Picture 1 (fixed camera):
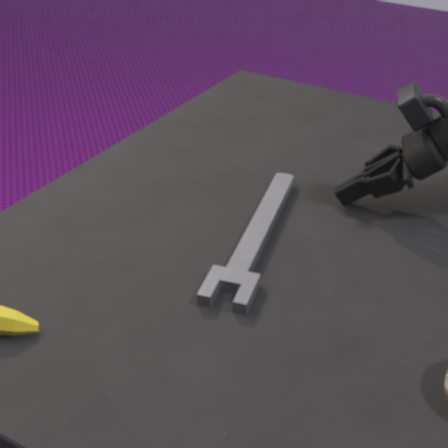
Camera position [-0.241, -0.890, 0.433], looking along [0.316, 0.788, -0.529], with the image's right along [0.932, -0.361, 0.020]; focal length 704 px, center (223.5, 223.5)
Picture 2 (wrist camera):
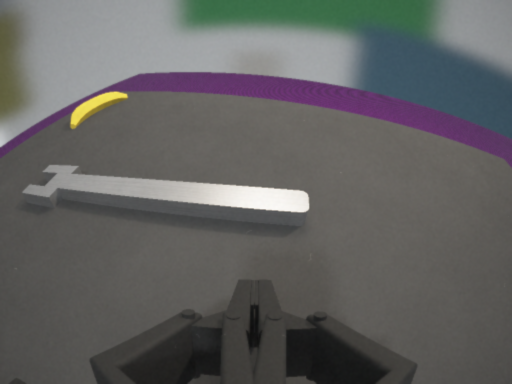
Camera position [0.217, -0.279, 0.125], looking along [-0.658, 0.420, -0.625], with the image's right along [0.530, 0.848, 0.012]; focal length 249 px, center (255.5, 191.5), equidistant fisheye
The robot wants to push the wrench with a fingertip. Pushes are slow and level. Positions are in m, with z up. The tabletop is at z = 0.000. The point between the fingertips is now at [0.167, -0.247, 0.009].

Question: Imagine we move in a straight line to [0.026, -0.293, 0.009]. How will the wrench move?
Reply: It slides, and turns counterclockwise by about 5° (seen from above).

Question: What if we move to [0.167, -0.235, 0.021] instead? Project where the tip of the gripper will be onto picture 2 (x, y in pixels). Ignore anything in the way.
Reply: [276, 275]

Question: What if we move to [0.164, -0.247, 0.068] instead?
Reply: [251, 211]
